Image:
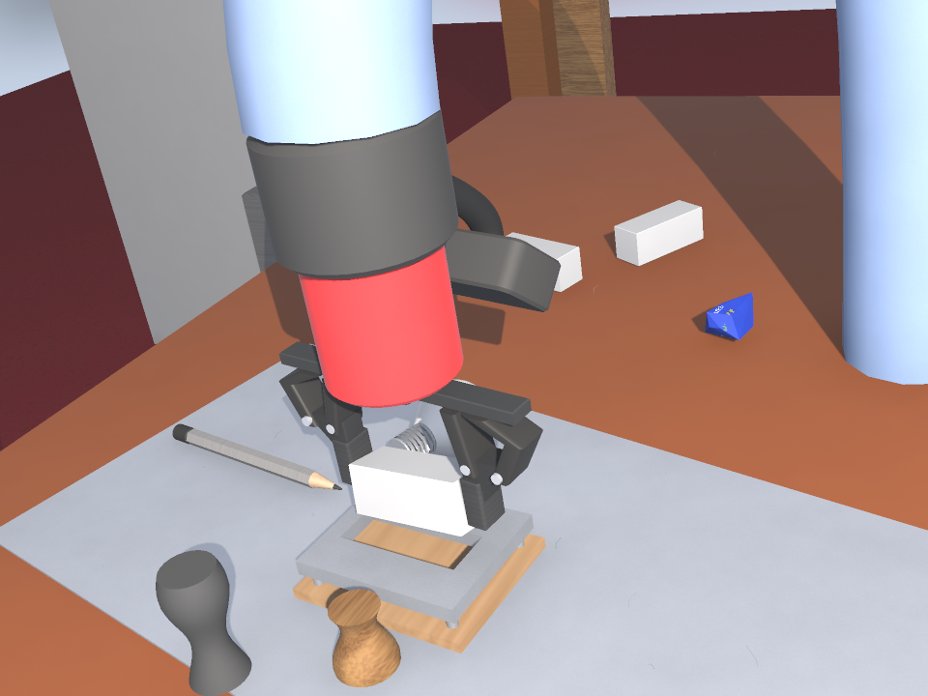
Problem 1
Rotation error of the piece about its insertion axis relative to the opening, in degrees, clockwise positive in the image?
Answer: +5.1
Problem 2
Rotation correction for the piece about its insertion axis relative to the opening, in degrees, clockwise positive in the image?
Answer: -5.1
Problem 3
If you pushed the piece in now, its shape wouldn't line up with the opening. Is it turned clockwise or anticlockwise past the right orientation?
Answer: It's turned clockwise past it.
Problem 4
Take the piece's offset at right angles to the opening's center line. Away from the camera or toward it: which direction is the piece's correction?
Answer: Away from the camera.
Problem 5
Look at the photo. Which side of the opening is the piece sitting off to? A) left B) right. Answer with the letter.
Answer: B
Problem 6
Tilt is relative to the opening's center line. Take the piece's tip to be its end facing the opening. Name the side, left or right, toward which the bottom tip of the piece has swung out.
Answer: left
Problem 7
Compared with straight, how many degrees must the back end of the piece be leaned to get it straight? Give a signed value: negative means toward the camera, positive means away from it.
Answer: -11.8°
